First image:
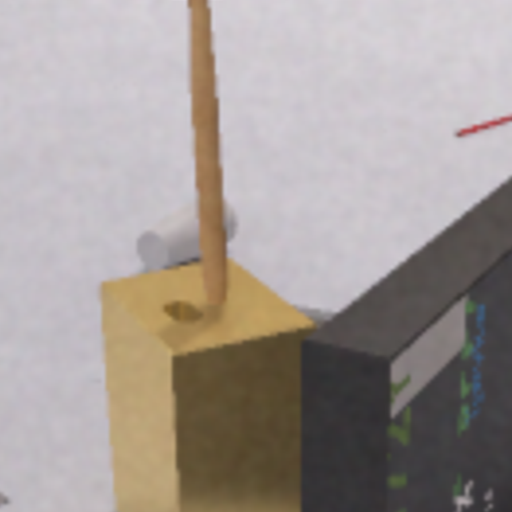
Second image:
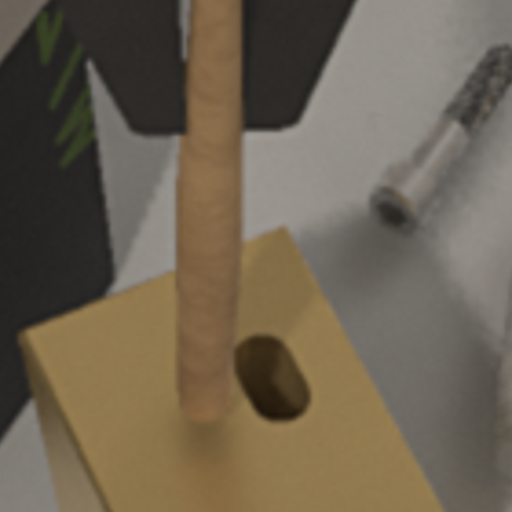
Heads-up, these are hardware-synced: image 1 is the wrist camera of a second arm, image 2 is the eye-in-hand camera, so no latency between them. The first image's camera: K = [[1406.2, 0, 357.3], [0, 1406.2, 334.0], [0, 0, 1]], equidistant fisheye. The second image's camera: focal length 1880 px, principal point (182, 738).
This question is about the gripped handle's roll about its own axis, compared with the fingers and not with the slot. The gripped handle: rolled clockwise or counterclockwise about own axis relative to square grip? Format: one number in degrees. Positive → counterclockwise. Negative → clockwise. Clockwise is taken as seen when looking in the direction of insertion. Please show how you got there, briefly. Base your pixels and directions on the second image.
Across its bottom, its midline runs from (188, 388) to (219, 388)
Square in the fingers, that would run from (188, 389) to (219, 387)
So it's rolled about 0°
Answer: 0

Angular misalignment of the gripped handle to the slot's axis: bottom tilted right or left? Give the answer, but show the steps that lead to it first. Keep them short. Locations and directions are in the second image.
Bottom at (203, 388)
50 mm back along its center line: (210, 181)
If it were straight, that would be at (184, 69)
The difference has a component of 23.8 px right
At about 12.54 px/mm, that's 23.8 / 12.54 = 1.9 mm
Its top leans asin(1.9 / 50) = 2° that way, so its bottom points left
Answer: Left

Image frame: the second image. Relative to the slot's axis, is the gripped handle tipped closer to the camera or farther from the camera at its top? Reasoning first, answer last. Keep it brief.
Bottom at (203, 388)
50 mm back along its center line: (210, 181)
If it were straight, that would be at (184, 69)
The difference has a component of 104.7 px closer to the camera
At about 10.41 px/mm, that's 104.7 / 10.41 = 10.1 mm
Its top leans asin(10.1 / 50) = 12° that way, so its bottom points farther from the camera
Answer: Closer

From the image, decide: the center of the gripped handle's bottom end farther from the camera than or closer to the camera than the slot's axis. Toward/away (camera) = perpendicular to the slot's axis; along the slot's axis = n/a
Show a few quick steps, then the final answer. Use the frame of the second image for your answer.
The second image: bottom at (203, 388), slot at (270, 378)
The first image: bottom at (217, 302), slot at (182, 311)
Let g be the gap along the axis, d the offset away from the second image's camera, and s the offset to the right in the second image
s ≈ -7.1 mm
In the second image it looks -1.0 mm out along the axis: 0.51 g + 0.86 d + 0.03 s = -1.0
In the first image it looks 1.7 mm out along the axis: 0.92 g - 0.4 d + 0.01 s = 1.7
Solving: g = 1.2 mm, d = -1.6 mm
Answer: Closer

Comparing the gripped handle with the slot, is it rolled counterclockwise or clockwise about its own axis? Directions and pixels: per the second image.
Clockwise

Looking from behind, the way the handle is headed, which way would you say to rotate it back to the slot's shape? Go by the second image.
Counterclockwise.
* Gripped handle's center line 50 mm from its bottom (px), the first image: (202, 60)
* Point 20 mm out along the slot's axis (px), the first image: (179, 220)
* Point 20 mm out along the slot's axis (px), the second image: (271, 270)
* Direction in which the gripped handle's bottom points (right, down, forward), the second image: [0.00, 0.14, 0.99]
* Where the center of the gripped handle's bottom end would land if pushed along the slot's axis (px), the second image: (203, 394)
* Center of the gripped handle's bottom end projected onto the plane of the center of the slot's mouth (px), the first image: (217, 307)
